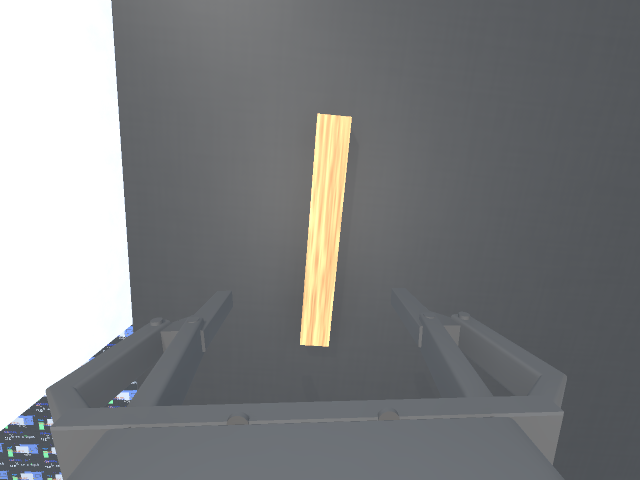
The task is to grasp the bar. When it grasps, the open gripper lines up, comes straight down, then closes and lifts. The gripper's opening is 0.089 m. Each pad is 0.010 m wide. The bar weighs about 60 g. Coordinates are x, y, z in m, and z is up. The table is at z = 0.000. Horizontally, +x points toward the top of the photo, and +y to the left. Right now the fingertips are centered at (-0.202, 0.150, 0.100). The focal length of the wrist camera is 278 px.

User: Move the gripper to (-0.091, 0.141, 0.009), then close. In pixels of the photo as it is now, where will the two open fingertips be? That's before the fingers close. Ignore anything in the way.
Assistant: (266, 119) and (378, 119)

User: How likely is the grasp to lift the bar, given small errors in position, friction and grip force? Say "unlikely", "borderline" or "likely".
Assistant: likely

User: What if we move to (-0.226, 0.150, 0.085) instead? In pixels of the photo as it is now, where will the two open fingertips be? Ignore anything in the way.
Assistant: (241, 324) and (382, 321)

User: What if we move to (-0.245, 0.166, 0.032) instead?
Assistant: (239, 312) and (346, 310)
